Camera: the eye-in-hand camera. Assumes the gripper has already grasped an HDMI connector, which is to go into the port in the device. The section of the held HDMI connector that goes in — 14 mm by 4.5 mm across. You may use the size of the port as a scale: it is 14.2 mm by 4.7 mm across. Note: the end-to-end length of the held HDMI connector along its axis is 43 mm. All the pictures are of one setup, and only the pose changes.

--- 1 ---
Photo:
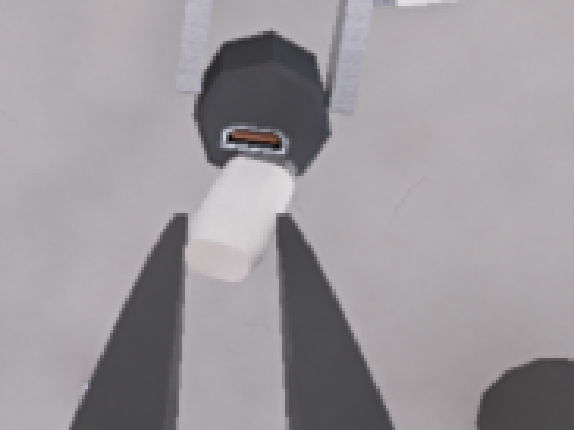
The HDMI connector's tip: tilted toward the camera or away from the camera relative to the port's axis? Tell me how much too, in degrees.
Away, 2°
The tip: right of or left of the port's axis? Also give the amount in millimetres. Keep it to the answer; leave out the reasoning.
Right, 3 mm
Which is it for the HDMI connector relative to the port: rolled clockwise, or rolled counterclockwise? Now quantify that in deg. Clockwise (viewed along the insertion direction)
0°
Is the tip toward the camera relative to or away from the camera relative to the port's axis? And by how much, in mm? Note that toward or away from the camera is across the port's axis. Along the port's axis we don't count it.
Away, 2 mm
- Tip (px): [267, 162]
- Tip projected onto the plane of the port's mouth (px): [266, 146]

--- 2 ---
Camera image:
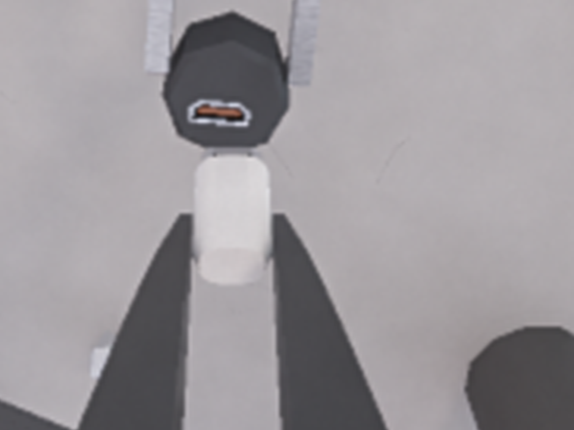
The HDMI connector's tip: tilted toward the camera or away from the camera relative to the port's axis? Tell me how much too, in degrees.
0°
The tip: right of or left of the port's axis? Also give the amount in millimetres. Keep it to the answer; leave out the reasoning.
Right, 4 mm
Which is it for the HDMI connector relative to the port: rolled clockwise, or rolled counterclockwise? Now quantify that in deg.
Counterclockwise, 5°
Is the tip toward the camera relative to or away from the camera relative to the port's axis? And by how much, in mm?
Toward, 3 mm
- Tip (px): [232, 154]
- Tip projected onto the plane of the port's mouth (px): [233, 102]

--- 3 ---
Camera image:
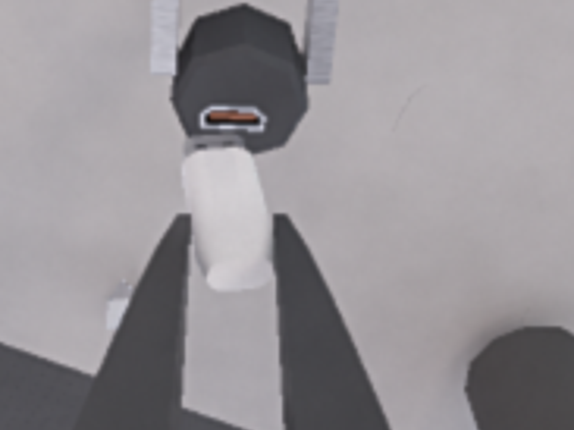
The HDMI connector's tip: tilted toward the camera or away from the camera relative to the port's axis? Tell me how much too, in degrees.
Toward, 1°
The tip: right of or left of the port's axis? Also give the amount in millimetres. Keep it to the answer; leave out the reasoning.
Left, 5 mm
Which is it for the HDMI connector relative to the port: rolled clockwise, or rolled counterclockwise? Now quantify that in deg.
Counterclockwise, 4°
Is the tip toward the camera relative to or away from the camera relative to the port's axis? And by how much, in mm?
Toward, 1 mm
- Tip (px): [212, 141]
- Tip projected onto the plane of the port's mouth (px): [213, 113]

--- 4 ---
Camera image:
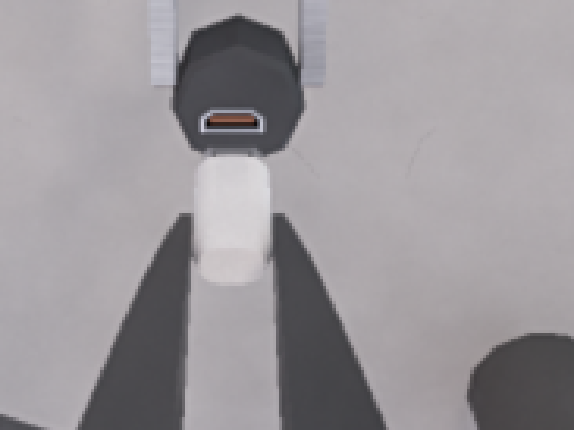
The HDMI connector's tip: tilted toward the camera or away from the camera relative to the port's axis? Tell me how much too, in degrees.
0°
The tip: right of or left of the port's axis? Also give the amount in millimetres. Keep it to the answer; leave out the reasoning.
0 mm
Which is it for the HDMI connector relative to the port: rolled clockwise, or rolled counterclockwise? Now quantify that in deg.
0°
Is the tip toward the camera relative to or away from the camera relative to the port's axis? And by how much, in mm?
0 mm
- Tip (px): [232, 154]
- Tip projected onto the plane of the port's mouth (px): [232, 121]

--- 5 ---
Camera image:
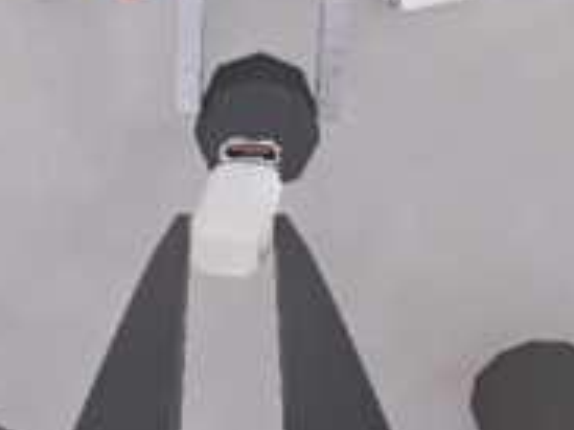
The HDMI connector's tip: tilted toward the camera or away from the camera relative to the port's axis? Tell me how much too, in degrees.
Away, 5°
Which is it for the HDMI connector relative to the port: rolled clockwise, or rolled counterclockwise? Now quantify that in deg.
Counterclockwise, 2°
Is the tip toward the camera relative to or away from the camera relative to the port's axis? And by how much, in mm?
Toward, 10 mm
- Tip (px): [249, 168]
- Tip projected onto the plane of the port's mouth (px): [252, 118]

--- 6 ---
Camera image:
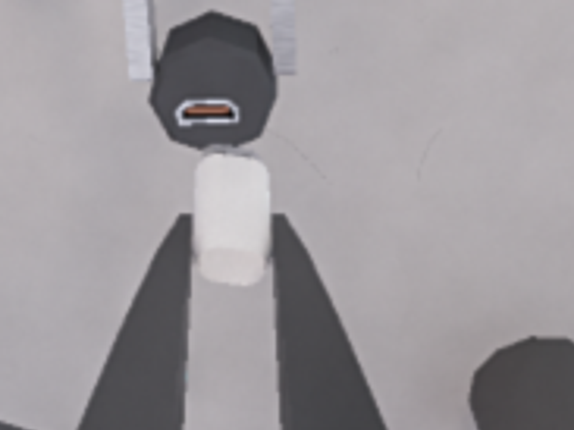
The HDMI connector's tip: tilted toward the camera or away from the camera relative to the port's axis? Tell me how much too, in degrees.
Toward, 2°
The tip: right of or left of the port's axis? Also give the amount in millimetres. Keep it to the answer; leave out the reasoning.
Right, 7 mm
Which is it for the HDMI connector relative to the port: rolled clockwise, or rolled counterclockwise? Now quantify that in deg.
Clockwise, 12°
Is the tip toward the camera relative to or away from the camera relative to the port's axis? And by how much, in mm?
Toward, 2 mm
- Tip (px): [232, 154]
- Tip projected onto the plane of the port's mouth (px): [234, 108]

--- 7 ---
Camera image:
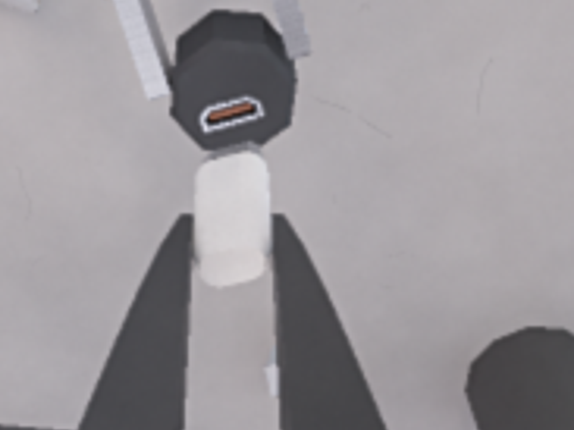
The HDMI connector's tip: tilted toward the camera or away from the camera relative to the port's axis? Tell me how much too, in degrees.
0°
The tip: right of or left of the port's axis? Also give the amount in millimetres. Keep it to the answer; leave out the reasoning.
0 mm
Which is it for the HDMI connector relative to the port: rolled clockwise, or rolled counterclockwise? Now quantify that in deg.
0°
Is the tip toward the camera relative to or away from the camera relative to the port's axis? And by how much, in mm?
0 mm
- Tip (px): [231, 154]
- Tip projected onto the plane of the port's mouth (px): [231, 113]

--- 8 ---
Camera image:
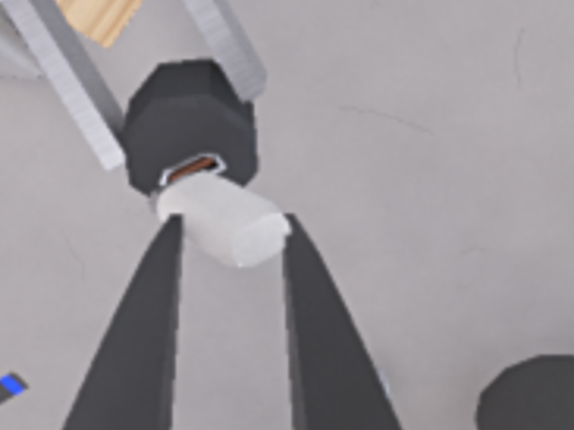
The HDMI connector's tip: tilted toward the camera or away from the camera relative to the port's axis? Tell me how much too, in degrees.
Away, 20°
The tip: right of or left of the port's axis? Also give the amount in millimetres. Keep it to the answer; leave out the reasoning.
Left, 4 mm
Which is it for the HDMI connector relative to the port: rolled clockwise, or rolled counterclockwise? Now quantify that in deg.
Clockwise, 14°
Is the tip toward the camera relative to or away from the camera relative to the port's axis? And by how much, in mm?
Away, 2 mm
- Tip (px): [173, 190]
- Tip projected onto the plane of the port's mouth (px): [174, 179]
